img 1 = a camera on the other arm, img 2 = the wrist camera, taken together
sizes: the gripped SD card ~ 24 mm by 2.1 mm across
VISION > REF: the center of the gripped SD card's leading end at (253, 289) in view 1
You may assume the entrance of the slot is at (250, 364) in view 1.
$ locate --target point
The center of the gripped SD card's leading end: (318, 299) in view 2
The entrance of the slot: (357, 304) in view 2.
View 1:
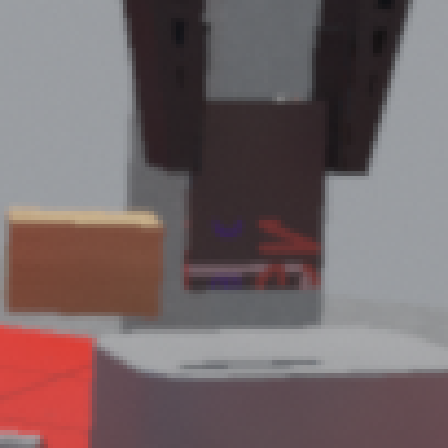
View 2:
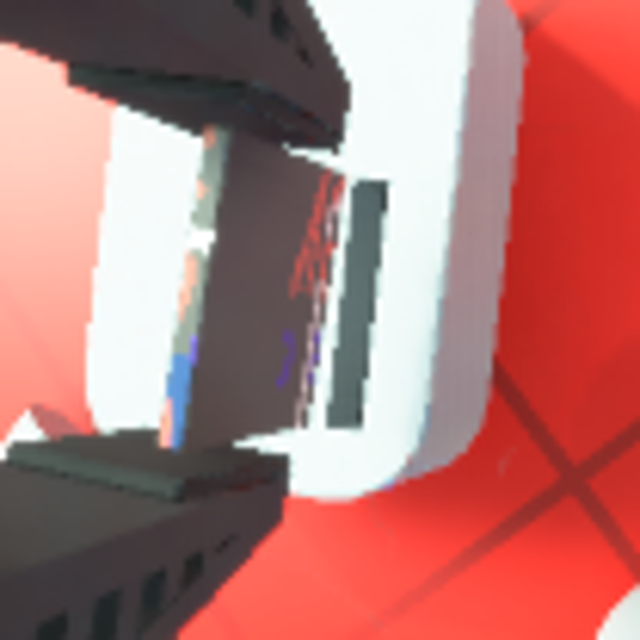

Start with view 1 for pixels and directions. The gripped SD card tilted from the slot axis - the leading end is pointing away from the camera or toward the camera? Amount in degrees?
0°

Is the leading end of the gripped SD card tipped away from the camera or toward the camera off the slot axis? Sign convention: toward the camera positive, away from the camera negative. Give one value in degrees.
0

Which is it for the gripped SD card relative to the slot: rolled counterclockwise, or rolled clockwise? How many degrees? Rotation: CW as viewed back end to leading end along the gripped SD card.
Clockwise, 3°

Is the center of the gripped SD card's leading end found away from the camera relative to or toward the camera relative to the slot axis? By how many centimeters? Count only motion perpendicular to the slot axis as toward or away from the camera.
Away, 0.03 cm

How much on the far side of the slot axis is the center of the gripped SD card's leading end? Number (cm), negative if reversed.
0.03
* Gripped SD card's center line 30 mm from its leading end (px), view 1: (259, 111)
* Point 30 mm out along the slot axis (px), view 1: (259, 186)
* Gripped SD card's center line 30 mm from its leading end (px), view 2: (202, 289)
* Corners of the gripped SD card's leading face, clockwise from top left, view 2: (327, 171), (348, 174), (309, 427), (288, 423)
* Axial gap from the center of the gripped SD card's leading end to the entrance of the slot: 1.27 cm
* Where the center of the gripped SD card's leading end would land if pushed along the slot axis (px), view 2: (353, 303)
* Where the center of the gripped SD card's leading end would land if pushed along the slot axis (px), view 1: (249, 364)
